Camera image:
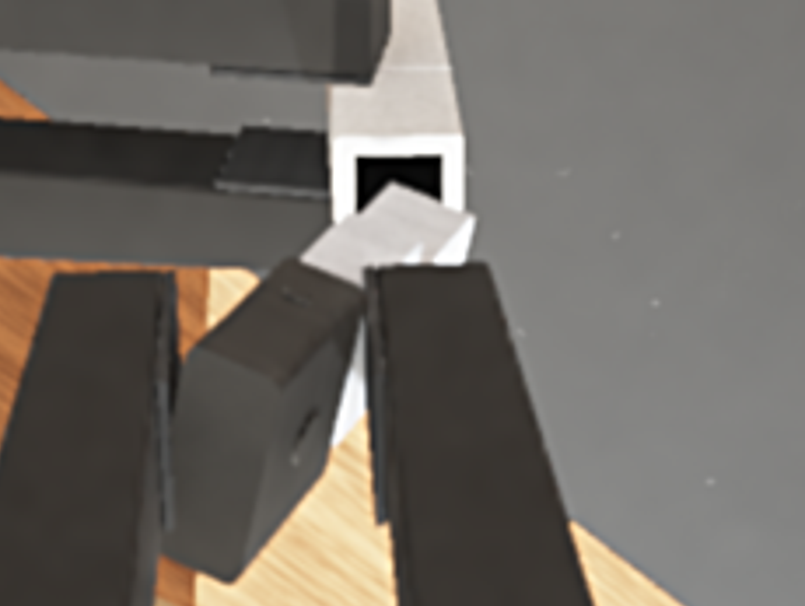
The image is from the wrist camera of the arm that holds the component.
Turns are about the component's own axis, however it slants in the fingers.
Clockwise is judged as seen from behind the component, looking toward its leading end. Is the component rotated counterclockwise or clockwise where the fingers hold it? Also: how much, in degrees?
clockwise, 13°

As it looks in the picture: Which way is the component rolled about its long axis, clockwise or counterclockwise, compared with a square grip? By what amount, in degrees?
clockwise, 13°

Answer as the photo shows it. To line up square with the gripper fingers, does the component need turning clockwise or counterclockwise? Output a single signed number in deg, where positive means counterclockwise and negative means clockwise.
13
